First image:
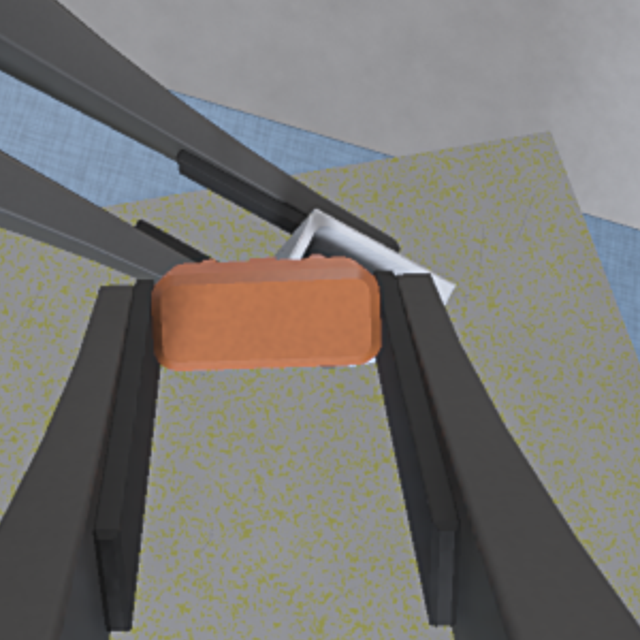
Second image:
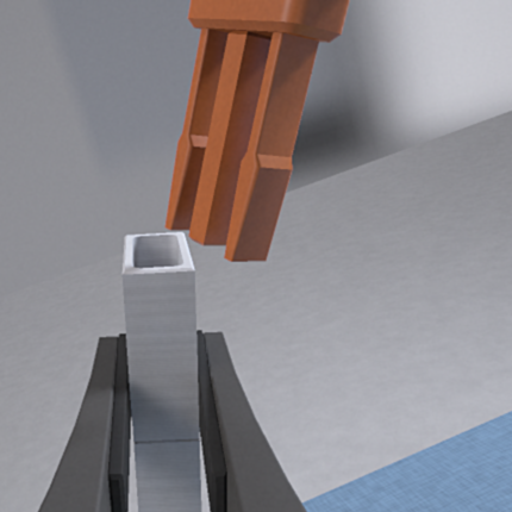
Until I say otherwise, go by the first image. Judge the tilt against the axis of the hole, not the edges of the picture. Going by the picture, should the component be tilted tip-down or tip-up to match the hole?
tip-down

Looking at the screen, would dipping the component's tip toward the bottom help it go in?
Yes

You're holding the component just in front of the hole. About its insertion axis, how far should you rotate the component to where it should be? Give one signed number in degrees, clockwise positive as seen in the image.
+31.2°

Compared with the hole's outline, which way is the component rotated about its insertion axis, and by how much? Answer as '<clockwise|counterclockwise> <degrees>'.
counterclockwise 31.2

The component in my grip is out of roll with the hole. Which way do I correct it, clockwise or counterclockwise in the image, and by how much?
Clockwise, by 31.2°.

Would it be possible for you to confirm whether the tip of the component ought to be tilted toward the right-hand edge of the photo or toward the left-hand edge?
It ought to be tilted toward the left-hand edge.

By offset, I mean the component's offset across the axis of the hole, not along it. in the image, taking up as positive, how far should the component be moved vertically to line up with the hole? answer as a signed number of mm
+1 mm

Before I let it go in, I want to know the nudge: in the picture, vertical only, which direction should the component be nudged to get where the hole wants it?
Up

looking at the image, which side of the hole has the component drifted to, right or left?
left

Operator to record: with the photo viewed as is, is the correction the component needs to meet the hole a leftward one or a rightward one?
Rightward
